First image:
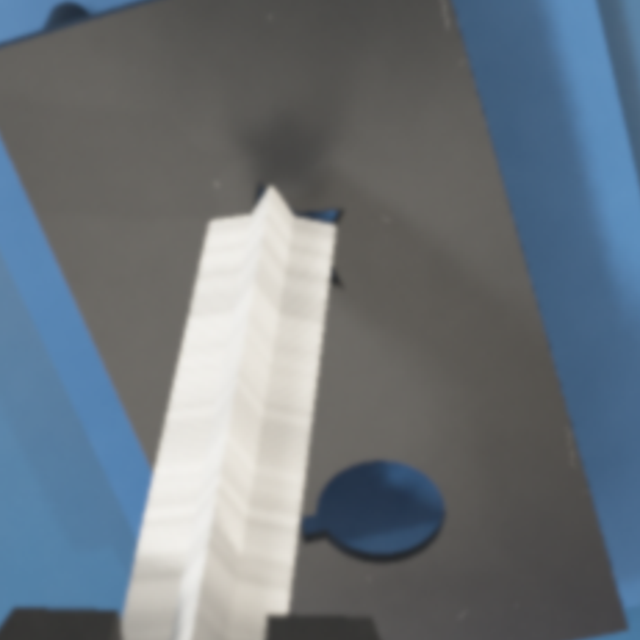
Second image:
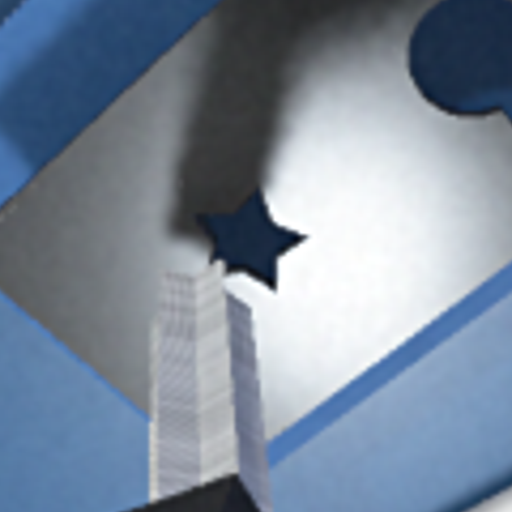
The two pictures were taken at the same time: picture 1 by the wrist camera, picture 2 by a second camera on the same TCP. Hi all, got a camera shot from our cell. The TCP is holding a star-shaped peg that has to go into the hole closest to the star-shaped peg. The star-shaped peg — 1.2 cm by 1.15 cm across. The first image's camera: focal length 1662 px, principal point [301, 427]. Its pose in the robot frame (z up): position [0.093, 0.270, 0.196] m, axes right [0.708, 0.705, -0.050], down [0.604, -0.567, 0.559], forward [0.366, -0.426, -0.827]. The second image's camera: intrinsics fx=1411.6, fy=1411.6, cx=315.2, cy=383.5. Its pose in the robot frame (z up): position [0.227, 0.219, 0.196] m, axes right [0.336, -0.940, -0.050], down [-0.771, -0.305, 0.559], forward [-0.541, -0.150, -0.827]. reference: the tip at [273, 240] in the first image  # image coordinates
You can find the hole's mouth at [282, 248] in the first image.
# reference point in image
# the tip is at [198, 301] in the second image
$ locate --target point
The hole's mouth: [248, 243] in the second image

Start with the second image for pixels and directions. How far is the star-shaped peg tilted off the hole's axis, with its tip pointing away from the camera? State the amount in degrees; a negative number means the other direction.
3.1

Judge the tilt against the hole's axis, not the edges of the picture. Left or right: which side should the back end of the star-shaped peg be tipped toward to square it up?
Left

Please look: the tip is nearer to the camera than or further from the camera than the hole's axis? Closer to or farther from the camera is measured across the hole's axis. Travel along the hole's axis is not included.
further

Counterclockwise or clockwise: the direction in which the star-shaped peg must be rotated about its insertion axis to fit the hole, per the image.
counterclockwise

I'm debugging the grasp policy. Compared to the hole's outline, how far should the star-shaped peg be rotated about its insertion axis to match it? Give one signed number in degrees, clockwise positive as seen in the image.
-17.7°
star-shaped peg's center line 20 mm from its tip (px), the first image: [250, 373]
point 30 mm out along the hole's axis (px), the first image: [262, 407]
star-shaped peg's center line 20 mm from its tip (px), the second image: [202, 392]
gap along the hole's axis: 9.6 mm
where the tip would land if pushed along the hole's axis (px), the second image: [207, 261]
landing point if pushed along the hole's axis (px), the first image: [279, 196]

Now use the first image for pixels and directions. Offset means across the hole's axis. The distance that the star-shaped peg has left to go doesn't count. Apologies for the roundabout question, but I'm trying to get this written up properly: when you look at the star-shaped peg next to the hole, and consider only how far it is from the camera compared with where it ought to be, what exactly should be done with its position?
Move it farther from the camera

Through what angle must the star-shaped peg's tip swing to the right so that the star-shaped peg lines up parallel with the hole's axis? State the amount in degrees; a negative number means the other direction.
-1.2

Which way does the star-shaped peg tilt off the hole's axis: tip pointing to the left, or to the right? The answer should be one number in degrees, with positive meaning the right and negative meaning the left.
1.2
